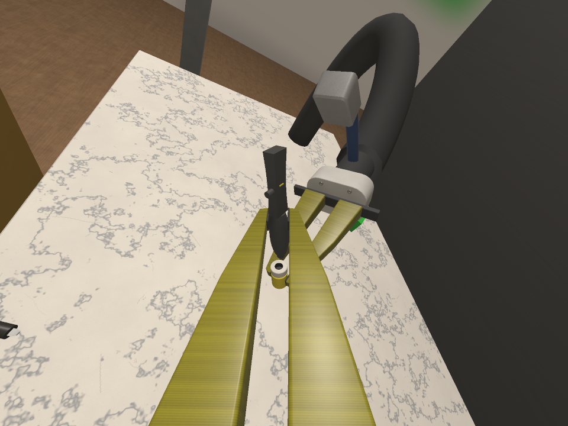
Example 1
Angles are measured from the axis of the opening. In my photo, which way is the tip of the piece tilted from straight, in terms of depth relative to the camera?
Toward the camera
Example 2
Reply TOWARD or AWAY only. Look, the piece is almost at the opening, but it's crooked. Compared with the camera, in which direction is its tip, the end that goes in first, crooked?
TOWARD
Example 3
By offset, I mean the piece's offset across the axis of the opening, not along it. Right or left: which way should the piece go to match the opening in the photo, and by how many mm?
Left, 2.1 mm
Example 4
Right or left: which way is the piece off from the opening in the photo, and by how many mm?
Right, 2.1 mm
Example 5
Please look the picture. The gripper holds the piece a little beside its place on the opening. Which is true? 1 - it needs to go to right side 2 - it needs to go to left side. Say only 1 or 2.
2
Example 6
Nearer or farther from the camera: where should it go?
nearer
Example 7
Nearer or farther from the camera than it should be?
farther
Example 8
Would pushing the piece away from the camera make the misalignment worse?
Yes
